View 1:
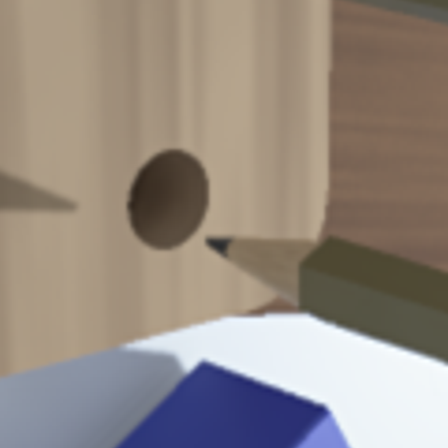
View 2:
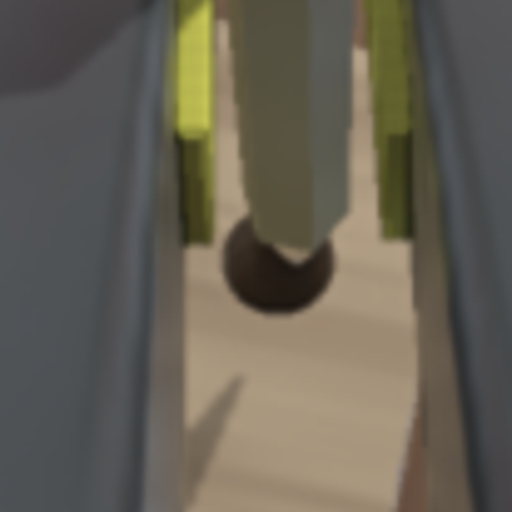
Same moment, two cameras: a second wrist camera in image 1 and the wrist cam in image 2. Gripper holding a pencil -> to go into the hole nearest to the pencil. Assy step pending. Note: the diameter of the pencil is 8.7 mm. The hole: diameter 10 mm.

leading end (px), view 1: (208, 241)
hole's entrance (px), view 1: (169, 199)
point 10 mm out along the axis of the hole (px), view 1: (241, 223)
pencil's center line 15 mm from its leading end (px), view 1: (320, 277)
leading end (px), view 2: (297, 259)
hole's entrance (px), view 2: (278, 260)
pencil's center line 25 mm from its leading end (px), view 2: (294, 166)
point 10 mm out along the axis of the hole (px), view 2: (277, 226)
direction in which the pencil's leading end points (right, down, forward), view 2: [0.05, 0.43, 0.90]
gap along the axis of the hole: 7 mm
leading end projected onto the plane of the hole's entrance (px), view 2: (298, 283)
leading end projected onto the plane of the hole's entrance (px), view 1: (156, 223)
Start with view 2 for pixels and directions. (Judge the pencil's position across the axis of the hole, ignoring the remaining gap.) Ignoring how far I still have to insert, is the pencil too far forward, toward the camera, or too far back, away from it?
It's too far forward.
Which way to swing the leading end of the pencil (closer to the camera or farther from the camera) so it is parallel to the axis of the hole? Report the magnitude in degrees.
0 deg
